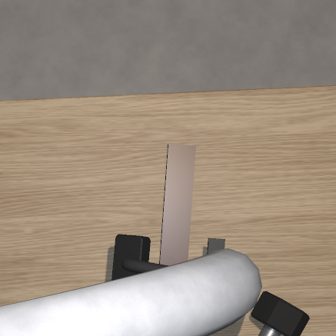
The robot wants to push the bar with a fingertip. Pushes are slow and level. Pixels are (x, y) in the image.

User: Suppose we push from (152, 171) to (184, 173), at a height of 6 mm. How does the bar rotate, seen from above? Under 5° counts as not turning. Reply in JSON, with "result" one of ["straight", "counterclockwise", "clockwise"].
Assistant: {"result": "clockwise"}

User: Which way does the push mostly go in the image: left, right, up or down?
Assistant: right
